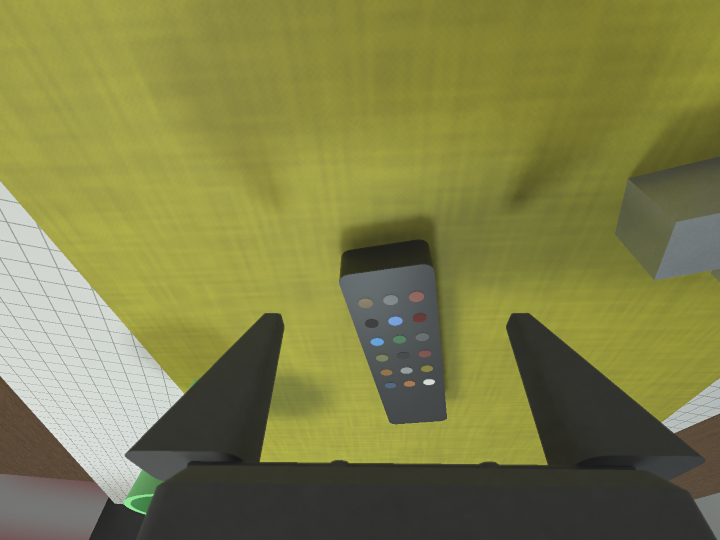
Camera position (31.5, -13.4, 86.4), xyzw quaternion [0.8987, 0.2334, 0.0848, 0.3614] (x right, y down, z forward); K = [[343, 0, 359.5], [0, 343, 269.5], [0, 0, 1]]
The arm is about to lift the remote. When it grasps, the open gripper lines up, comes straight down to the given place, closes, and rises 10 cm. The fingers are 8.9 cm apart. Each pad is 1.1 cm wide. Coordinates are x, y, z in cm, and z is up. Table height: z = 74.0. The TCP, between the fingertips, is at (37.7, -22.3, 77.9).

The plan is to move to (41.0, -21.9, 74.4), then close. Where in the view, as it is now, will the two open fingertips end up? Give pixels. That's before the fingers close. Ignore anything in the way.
(360, 281) and (543, 280)

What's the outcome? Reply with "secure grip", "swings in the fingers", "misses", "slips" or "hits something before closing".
hits something before closing

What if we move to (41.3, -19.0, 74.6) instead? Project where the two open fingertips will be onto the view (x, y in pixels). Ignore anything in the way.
(398, 246) and (603, 245)

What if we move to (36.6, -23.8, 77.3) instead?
(247, 320) and (457, 320)

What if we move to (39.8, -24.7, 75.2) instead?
(313, 316) and (486, 315)

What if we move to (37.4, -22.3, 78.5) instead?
(270, 330) and (506, 330)

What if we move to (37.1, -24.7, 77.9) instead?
(249, 345) and (454, 345)

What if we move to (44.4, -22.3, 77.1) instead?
(417, 351) and (605, 351)

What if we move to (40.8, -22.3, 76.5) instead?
(352, 318) and (550, 317)
